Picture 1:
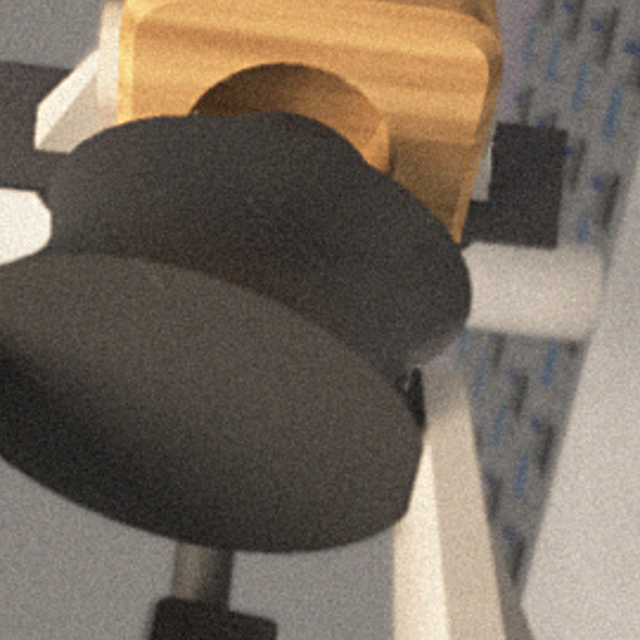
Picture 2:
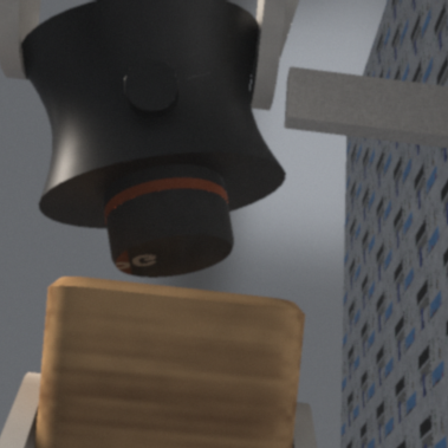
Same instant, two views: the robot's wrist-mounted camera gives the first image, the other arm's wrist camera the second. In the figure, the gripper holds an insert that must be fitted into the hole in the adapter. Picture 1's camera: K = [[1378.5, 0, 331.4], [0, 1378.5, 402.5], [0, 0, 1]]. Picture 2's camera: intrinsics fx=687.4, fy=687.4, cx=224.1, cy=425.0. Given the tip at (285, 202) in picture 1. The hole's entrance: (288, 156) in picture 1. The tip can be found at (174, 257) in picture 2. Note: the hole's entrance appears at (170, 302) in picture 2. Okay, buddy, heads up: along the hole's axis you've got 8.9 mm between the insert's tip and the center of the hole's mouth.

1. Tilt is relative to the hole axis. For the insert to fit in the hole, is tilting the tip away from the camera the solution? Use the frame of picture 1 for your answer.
No
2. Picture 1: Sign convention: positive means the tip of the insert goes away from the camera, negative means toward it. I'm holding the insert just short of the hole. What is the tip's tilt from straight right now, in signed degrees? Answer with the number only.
10
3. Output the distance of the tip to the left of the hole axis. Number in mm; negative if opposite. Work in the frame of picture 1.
0
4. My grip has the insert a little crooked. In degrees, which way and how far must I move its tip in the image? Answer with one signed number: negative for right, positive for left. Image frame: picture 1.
13°
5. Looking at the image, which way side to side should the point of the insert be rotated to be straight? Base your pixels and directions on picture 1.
Left
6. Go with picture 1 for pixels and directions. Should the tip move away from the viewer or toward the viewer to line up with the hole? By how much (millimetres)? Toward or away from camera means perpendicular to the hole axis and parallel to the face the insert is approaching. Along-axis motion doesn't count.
0 mm
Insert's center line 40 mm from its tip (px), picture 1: (184, 389)
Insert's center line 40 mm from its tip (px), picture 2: (144, 68)
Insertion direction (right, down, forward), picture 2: [-0.09, 0.99, 0.04]
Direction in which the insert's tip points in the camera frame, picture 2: [0.16, 0.98, -0.09]
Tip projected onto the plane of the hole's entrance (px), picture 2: (170, 302)
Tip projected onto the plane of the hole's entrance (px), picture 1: (287, 157)
